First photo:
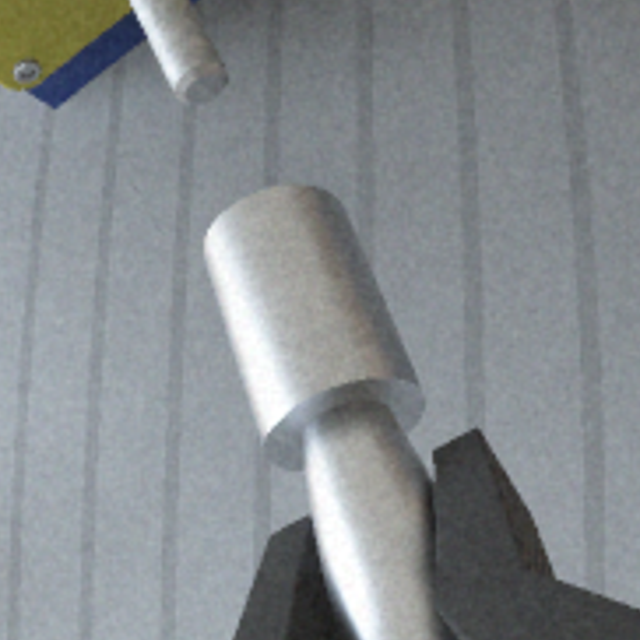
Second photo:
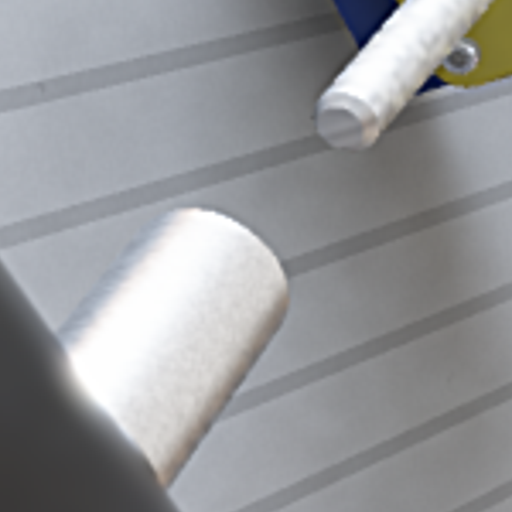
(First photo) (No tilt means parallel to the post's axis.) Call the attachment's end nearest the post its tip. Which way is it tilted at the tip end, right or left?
right
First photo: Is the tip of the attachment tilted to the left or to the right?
The tip is tilted to the right.
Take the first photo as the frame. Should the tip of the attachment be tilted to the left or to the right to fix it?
The tip should be tilted to the left.
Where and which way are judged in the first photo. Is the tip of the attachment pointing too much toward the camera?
No
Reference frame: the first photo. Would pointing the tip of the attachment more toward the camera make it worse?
No
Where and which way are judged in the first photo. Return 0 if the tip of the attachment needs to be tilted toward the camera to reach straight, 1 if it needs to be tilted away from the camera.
0
